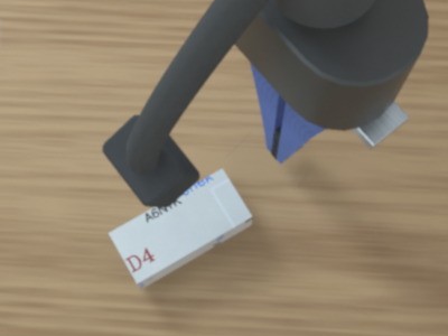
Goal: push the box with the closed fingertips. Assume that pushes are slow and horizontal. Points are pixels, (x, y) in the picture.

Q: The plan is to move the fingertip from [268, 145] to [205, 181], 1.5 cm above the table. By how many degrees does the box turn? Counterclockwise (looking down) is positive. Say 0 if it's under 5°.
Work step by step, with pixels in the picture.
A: In the picture, it goes mostly left.
The center of mass is at [181, 229].
The push's line passes above the center of mass.
Pushing left, above the center of mass, turns it counterclockwise.
Answer: 11
